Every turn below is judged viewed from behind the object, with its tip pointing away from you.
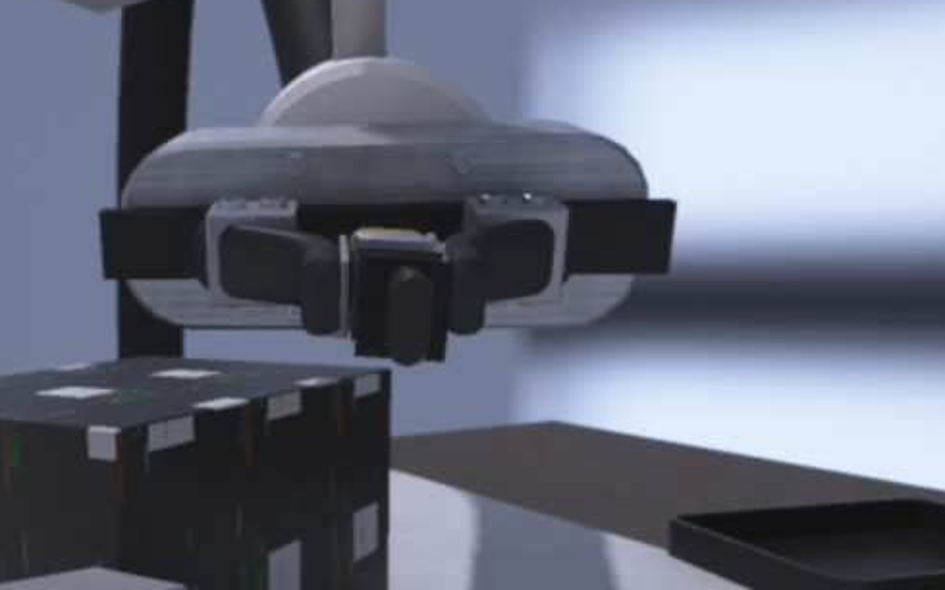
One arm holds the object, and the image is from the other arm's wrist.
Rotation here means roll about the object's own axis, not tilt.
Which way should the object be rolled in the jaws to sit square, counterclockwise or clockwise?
Clockwise
